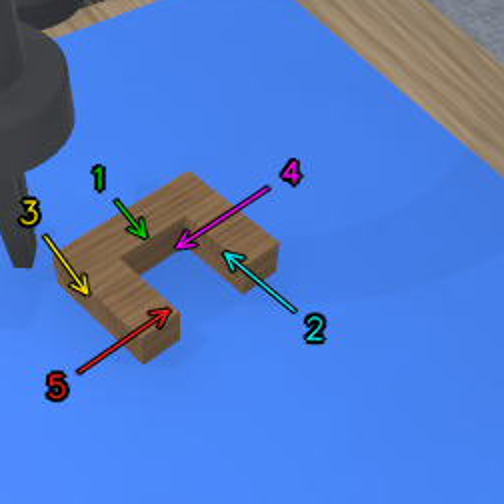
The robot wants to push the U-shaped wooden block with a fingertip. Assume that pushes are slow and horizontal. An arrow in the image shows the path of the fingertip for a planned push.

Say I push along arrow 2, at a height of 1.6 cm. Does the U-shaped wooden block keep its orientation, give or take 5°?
No
